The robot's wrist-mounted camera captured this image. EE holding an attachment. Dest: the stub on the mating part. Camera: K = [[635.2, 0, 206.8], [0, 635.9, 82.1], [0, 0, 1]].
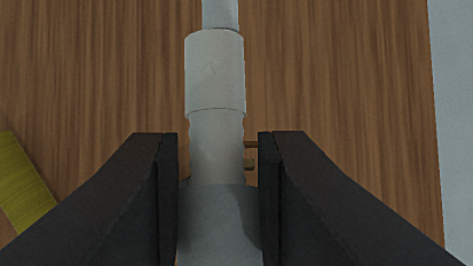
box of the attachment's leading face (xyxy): [184, 28, 243, 49]
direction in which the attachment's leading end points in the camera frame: [-0.02, -0.95, 0.31]
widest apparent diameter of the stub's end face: 36 px
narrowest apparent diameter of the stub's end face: 11 px
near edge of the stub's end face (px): x=220, y=27
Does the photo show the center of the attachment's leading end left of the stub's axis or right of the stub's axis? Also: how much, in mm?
left, 1.2 mm
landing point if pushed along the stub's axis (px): x=213, y=33
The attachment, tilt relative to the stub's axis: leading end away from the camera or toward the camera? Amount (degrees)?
away, 4.6 deg
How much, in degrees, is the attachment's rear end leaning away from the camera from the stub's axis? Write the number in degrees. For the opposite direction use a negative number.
-4.6
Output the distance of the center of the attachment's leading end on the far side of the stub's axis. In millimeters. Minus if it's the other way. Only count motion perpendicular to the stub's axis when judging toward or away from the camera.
0.0
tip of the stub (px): x=220, y=33
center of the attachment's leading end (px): x=213, y=39
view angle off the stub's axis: 72.4 deg
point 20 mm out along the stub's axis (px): x=222, y=142
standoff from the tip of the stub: 1.2 mm
